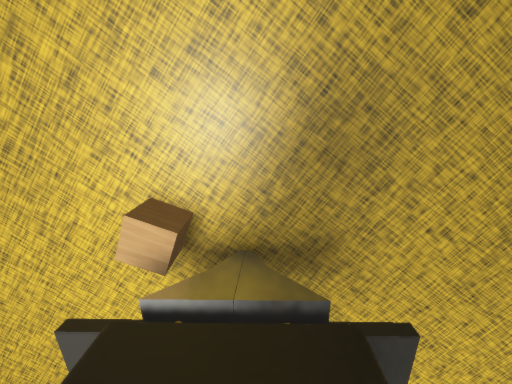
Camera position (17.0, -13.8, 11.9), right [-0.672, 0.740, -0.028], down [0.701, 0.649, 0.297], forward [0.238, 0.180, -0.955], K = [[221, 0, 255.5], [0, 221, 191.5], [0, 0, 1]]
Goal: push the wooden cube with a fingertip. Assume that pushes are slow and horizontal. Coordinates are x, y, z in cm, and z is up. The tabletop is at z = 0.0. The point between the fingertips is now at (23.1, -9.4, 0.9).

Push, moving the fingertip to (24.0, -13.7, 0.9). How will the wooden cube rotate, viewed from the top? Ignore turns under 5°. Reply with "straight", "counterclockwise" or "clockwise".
counterclockwise

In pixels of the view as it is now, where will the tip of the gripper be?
(177, 223)

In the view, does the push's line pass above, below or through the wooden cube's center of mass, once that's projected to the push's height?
Above it
